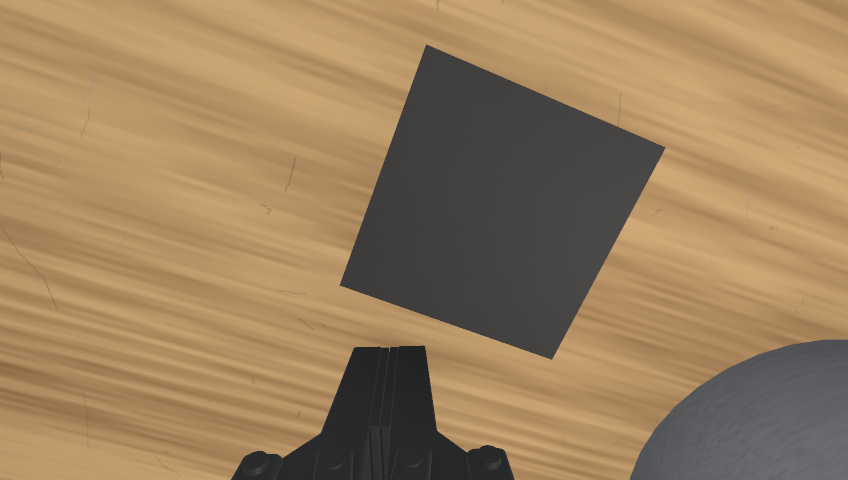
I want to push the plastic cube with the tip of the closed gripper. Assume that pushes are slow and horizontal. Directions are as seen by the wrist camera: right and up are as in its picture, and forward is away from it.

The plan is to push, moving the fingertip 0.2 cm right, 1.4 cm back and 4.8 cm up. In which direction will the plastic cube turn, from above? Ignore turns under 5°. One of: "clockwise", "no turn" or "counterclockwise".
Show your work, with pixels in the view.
The push goes from (390, 379) to (395, 223).
In the view, it goes mostly up.
The center of mass is at (478, 197). Projected to the push's height, it's at (470, 188).
The push's line passes left of the center of mass.
Pushing up, left of the center of mass, turns it clockwise.
Answer: clockwise

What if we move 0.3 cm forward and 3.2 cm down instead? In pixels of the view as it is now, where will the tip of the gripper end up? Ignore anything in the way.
(391, 478)
